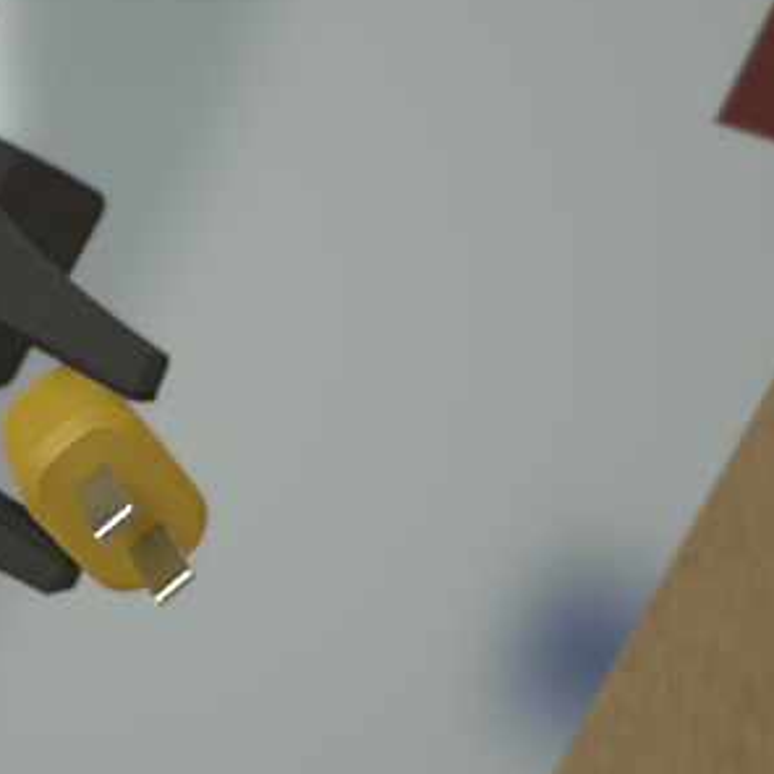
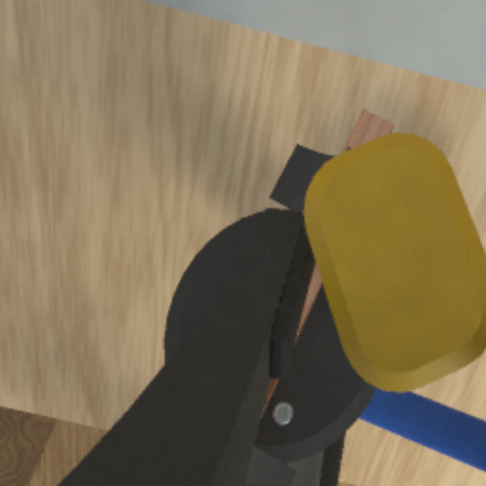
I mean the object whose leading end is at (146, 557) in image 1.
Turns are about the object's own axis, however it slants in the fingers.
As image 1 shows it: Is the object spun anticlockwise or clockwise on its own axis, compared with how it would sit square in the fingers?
clockwise
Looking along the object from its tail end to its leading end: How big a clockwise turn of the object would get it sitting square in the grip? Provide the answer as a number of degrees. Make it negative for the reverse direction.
28
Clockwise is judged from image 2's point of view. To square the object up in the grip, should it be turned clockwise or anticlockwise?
clockwise
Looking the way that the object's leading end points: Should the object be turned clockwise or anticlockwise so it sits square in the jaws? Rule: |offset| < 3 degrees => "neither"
clockwise
